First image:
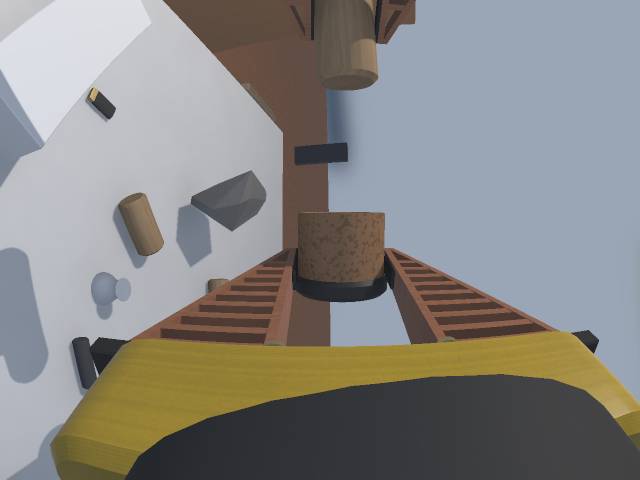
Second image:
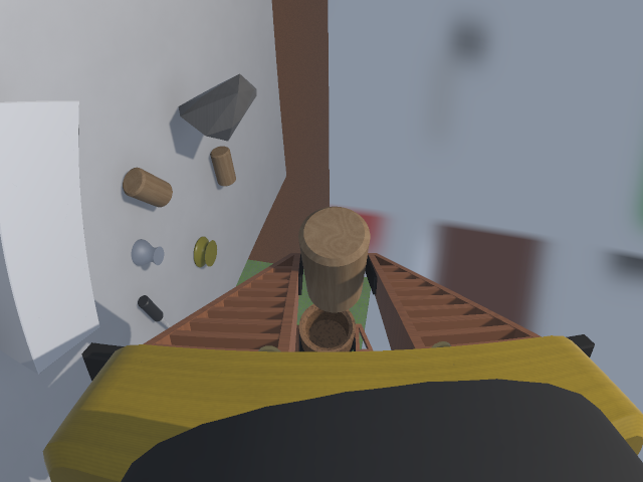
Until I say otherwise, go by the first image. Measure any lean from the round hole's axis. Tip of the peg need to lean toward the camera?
Yes
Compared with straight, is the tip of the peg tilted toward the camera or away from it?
The tip is tilted 2° away from the camera.
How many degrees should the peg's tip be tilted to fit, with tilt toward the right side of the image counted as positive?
-2°
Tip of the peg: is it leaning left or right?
Right.
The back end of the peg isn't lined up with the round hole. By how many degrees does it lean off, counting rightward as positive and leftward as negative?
-2°
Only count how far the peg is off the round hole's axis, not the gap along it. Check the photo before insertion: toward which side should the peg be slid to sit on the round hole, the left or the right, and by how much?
The left, 2.7 mm
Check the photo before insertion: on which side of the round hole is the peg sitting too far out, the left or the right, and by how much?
The right, 2.7 mm
